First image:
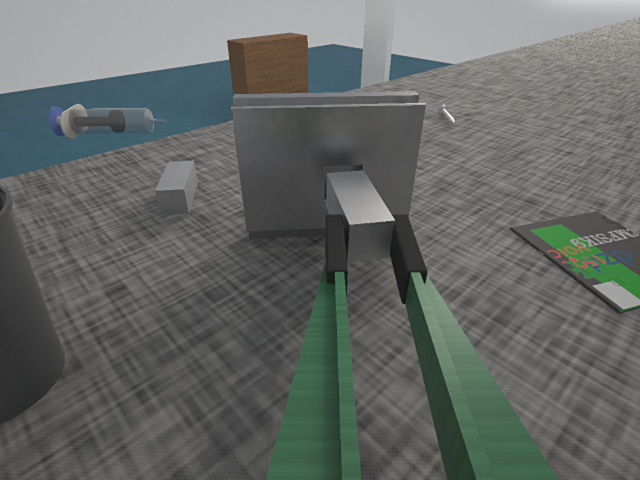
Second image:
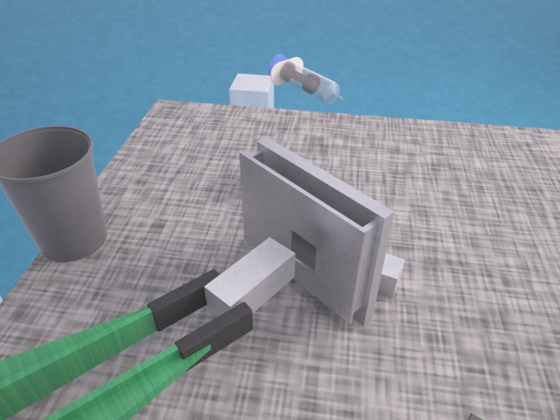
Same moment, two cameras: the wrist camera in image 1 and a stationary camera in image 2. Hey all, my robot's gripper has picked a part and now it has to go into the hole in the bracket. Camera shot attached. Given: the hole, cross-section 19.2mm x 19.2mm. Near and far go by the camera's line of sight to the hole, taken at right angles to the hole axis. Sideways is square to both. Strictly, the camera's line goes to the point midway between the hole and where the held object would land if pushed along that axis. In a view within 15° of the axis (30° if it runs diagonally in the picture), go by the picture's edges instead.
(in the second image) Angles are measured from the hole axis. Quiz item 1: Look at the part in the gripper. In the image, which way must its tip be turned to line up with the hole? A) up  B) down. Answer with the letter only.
B

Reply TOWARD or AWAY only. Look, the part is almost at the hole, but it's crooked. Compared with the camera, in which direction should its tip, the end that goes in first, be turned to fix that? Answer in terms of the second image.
TOWARD

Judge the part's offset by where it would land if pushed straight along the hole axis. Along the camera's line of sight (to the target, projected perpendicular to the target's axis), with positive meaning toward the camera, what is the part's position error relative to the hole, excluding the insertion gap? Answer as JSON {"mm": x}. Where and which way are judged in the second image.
{"mm": 3}

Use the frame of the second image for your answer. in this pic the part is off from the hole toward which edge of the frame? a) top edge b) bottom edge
a

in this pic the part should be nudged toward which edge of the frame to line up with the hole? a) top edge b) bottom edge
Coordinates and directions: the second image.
b
